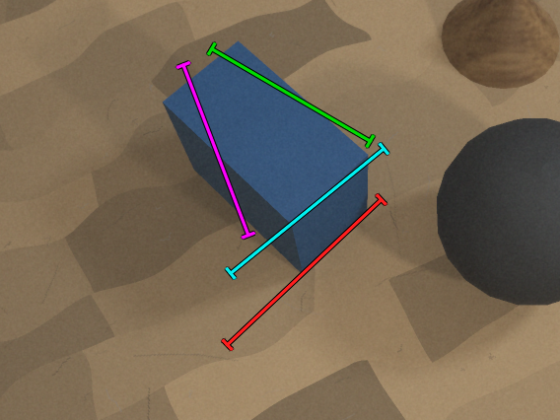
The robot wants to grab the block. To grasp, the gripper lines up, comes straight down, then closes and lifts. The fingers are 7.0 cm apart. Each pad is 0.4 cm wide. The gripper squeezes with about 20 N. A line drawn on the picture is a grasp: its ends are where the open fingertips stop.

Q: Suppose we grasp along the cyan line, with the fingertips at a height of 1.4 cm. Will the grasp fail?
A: No.
